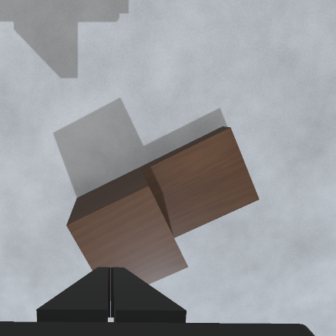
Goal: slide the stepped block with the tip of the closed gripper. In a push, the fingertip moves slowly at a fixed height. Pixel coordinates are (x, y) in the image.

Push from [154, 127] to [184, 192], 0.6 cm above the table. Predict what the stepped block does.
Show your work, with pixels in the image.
In the image, it goes mostly down.
The center of mass is at [144, 216]. Projected to the push's height, it's at [142, 208].
The push's line passes right of the center of mass.
Pushing down, right of the center of mass, turns it clockwise.
Answer: It slides, and turns clockwise by about 30° (seen from above).
